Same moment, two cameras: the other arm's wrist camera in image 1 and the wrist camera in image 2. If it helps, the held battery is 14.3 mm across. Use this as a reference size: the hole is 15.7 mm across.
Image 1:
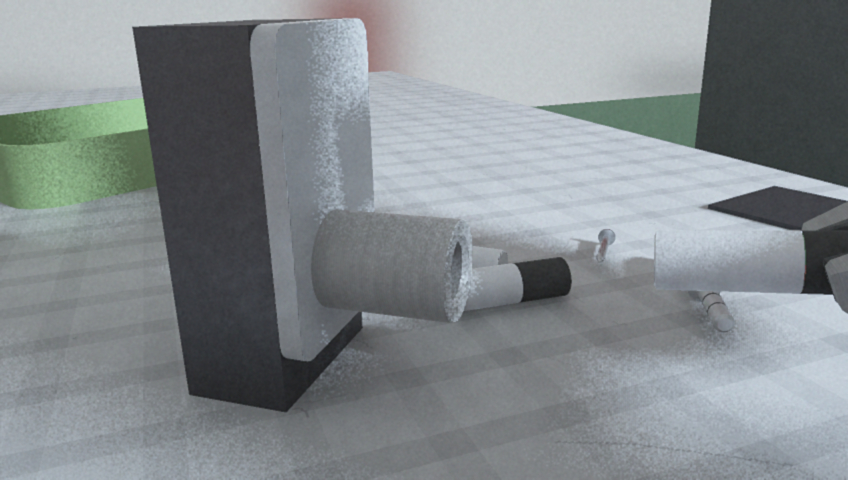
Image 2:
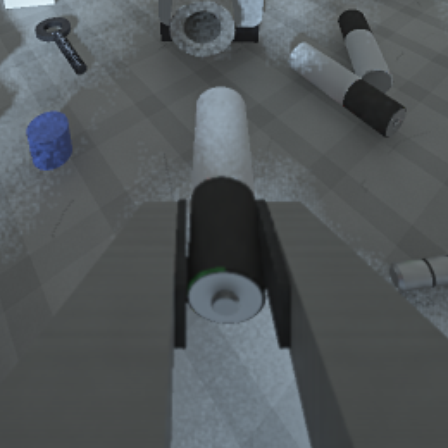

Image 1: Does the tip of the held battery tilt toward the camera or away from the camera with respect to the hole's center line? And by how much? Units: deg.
Away, 4 degrees

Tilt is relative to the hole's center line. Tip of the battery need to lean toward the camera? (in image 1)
Yes

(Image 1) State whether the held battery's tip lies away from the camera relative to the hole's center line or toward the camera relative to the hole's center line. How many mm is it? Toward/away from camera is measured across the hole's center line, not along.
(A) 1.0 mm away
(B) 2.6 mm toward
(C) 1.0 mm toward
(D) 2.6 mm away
D

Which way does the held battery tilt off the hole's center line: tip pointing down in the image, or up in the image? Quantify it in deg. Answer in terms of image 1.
Down, 4 degrees

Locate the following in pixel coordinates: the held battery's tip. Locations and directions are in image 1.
[654, 259]

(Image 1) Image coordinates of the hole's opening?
[460, 271]

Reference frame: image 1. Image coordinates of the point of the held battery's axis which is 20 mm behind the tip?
[746, 261]

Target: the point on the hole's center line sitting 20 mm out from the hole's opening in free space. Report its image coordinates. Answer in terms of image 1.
[537, 279]

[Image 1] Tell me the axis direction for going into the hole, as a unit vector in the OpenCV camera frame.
[-0.95, -0.08, 0.30]

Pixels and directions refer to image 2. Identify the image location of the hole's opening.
[202, 30]

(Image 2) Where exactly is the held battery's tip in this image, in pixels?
[220, 106]

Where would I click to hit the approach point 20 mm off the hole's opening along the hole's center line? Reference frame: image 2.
[202, 62]

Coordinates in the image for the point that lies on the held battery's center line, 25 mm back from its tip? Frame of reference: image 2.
[222, 178]

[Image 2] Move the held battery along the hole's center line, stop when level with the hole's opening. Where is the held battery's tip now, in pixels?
[215, 17]

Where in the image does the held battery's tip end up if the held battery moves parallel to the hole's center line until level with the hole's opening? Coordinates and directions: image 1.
[465, 243]

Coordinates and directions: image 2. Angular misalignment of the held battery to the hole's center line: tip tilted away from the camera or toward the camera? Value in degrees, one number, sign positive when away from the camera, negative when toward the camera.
5
